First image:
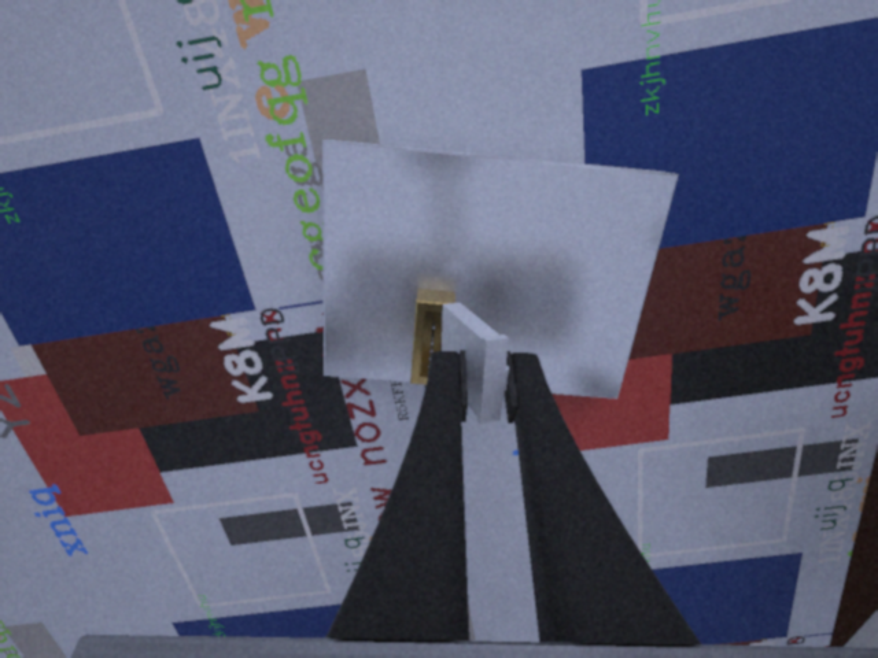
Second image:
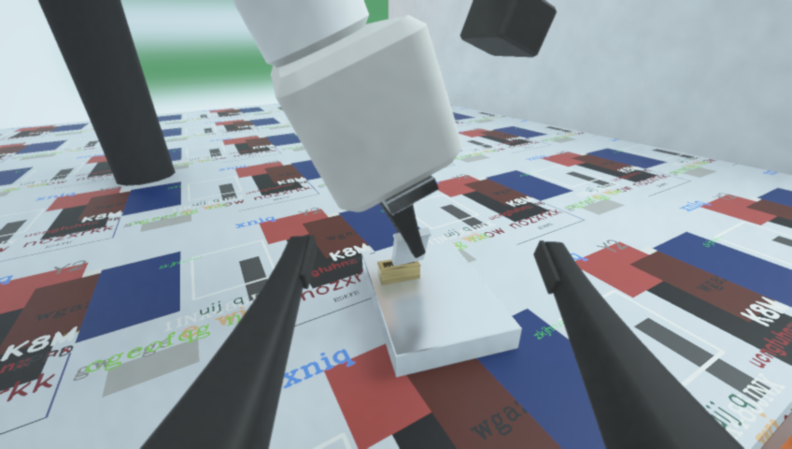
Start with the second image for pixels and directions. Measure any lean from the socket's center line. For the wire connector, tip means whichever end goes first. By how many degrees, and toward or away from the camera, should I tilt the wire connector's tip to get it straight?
20.7 degrees, toward the camera.

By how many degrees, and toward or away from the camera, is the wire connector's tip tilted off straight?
20.7 degrees, away from the camera.

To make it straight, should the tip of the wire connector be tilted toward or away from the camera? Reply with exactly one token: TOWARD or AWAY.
TOWARD

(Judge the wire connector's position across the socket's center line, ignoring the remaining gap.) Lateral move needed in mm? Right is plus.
-5.9 mm

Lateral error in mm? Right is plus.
5.9 mm

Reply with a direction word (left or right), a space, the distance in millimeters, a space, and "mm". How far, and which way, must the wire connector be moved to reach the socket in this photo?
left 5.9 mm

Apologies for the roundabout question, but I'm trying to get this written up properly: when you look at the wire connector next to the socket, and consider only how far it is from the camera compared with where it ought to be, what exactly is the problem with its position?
It's too close to the camera

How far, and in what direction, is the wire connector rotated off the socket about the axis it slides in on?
3.8 degrees counterclockwise

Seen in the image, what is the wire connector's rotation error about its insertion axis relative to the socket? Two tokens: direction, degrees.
anticlockwise 3.8

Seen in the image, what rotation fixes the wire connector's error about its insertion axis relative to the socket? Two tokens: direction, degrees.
clockwise 3.8

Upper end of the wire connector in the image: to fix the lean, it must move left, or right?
left

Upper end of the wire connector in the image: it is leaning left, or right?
right

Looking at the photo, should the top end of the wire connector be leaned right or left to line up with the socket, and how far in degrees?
Left, 6.1°
